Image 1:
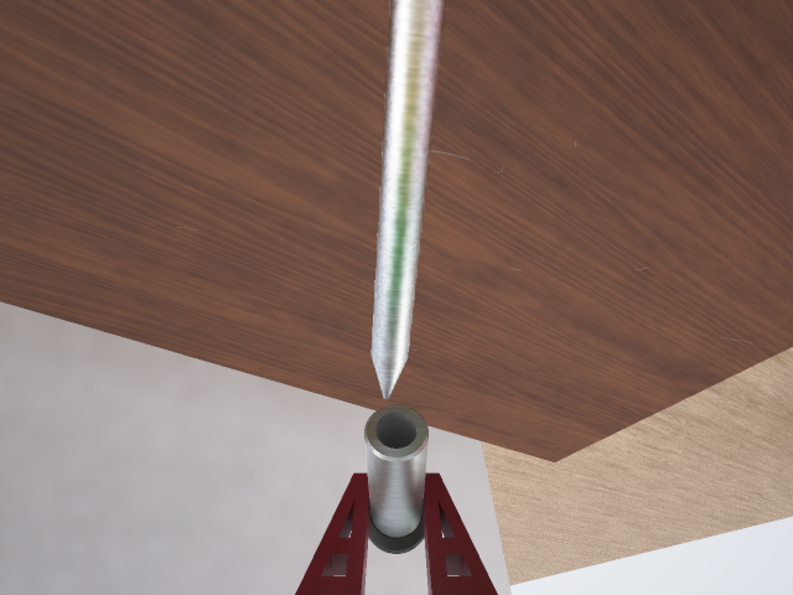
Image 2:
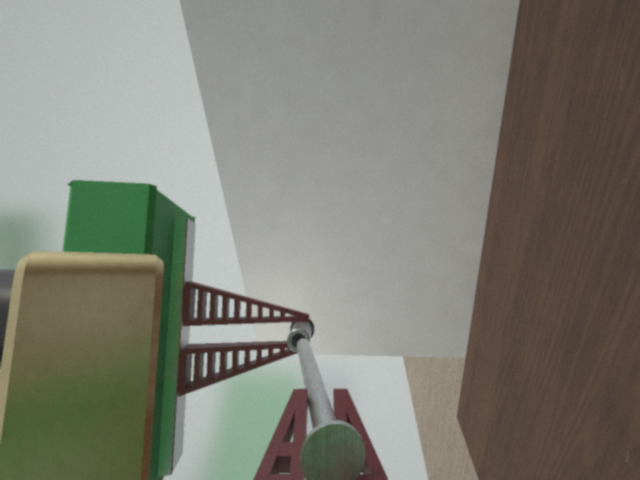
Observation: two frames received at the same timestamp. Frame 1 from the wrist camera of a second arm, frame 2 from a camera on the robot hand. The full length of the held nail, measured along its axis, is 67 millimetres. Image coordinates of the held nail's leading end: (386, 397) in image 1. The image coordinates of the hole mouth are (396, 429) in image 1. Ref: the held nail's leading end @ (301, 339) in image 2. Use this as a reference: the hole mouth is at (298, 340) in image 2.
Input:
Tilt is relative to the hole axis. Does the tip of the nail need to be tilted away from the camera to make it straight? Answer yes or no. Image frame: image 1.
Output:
yes
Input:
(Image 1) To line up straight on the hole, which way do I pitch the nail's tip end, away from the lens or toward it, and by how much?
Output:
Away from the lens, 8°
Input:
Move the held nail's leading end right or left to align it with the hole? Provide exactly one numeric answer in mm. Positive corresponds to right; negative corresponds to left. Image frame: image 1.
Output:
1.5
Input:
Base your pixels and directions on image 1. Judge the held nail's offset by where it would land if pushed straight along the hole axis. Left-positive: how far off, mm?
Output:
1.5 mm
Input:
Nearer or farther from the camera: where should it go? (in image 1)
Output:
nearer
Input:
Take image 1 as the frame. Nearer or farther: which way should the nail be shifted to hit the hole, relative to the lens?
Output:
Nearer
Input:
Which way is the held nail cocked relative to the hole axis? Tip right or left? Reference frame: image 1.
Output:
left
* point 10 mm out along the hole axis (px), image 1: (396, 383)
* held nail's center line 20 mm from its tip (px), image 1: (396, 269)
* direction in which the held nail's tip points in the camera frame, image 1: [-0.08, 0.90, 0.43]
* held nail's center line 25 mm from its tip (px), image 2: (308, 363)
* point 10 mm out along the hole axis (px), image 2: (296, 346)
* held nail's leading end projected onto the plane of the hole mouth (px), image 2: (302, 336)
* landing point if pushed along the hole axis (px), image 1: (386, 419)
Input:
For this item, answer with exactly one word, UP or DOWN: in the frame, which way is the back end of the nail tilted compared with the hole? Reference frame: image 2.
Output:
DOWN
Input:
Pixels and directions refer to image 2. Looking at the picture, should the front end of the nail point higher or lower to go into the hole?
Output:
lower
